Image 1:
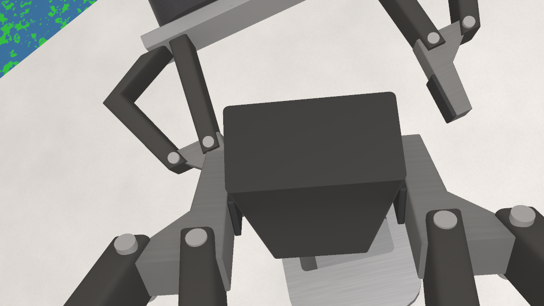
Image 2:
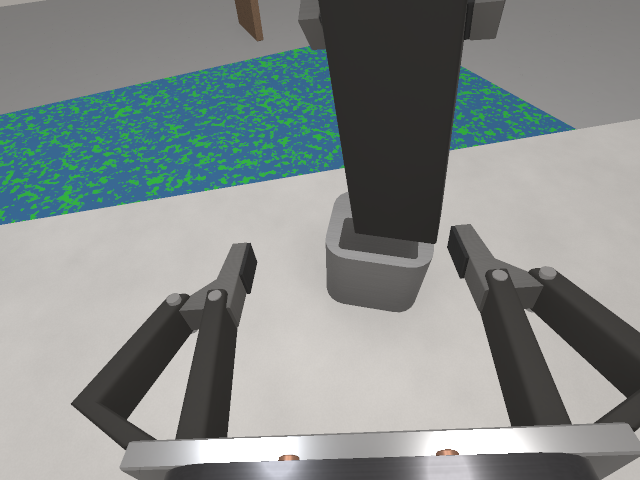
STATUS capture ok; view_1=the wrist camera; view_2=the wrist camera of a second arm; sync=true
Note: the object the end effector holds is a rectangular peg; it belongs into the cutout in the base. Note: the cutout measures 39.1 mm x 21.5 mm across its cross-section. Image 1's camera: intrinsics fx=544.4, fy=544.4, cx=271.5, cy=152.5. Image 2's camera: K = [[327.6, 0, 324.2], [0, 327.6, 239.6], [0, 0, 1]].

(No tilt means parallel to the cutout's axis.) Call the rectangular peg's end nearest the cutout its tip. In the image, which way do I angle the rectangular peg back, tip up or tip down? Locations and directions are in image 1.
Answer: Tip up

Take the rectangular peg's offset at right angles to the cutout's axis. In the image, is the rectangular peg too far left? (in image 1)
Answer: Yes

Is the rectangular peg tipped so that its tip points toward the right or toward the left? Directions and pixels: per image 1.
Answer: Its tip points toward the left.

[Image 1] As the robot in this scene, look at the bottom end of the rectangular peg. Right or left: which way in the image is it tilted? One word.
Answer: left

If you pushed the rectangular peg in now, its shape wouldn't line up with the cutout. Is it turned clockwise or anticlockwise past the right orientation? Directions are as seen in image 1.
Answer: It's turned clockwise past it.

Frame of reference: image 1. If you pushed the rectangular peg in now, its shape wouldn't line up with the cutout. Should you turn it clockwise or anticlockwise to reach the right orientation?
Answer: Turn it anticlockwise.

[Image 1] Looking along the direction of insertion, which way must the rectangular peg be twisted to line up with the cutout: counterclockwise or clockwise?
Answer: counterclockwise
